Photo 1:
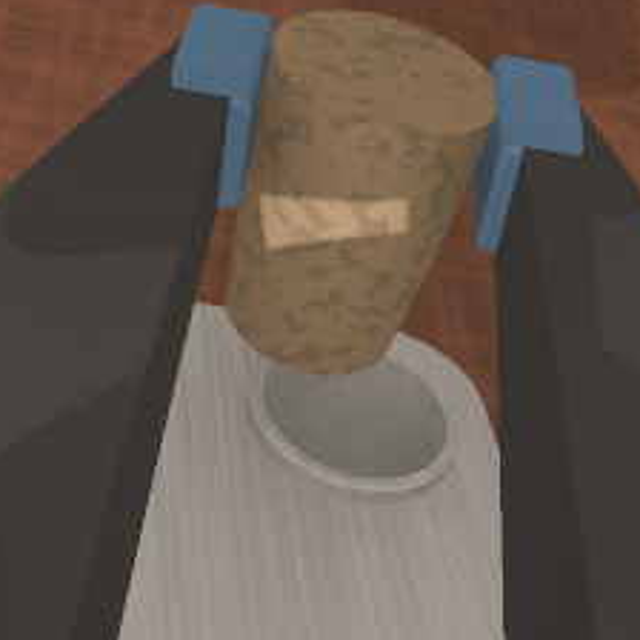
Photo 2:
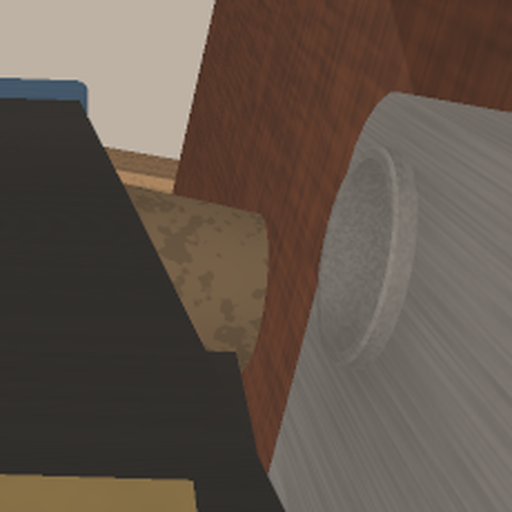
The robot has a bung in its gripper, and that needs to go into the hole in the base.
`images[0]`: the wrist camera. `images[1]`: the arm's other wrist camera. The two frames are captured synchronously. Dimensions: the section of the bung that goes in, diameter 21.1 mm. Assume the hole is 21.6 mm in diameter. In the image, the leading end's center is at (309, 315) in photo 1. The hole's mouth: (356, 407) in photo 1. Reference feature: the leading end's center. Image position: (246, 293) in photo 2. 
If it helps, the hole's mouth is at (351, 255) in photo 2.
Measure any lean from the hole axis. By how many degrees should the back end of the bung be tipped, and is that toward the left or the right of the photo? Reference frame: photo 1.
2°, toward the right.
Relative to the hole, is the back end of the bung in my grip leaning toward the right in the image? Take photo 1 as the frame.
No
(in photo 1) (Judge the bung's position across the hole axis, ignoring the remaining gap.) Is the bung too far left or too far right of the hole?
left
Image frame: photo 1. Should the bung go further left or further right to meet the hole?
right
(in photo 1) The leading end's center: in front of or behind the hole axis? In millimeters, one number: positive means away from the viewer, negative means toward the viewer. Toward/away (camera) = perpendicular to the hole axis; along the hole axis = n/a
0.5
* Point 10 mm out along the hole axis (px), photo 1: (382, 342)
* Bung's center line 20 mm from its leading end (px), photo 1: (357, 165)
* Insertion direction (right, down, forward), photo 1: [-0.32, 0.84, 0.44]
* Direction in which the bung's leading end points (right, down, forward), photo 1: [-0.29, 0.84, 0.46]
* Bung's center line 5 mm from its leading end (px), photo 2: (204, 287)
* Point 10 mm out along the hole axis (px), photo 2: (263, 239)
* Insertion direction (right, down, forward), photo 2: [0.98, 0.17, 0.06]
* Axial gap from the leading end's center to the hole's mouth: 9.6 mm
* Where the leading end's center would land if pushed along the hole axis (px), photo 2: (327, 306)
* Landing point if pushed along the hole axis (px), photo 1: (287, 378)
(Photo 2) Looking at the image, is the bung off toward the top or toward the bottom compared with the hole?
It's off toward the bottom of the image.
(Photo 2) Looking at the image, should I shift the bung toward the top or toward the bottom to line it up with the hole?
Shift it toward the top of the image.
